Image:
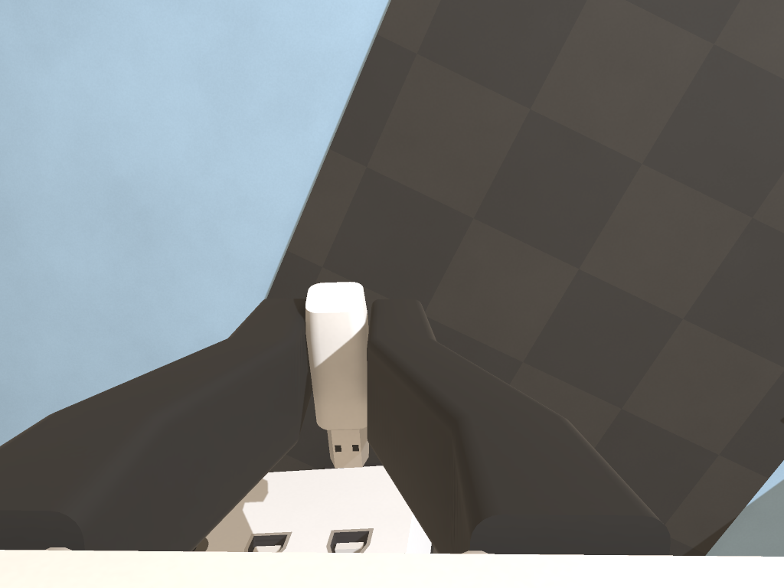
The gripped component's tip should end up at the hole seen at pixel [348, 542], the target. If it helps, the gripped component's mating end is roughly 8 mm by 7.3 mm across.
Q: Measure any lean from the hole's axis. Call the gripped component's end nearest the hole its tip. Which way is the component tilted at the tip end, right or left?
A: Left
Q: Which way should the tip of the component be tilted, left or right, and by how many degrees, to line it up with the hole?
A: Right, 4.2 degrees
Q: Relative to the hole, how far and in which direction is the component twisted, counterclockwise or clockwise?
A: It's twisted 6.2° counterclockwise.
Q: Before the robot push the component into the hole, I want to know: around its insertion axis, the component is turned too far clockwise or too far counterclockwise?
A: Too far counterclockwise
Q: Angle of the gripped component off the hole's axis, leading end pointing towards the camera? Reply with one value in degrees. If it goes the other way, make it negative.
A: -13.4
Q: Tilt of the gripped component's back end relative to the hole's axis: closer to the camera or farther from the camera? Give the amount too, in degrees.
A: 13.4° closer
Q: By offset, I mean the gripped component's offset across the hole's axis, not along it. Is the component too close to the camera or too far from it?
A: Too close
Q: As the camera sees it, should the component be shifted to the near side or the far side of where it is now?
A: the far side
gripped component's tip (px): (349, 455)
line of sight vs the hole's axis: 52.5°
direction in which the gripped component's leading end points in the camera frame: [0.04, 0.84, 0.54]
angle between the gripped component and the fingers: 73.0°
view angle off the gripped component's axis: 45.4°
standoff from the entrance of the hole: 26.0 mm
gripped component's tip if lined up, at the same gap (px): (327, 445)
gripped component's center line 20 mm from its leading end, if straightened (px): (332, 370)
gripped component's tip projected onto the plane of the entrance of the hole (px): (370, 556)
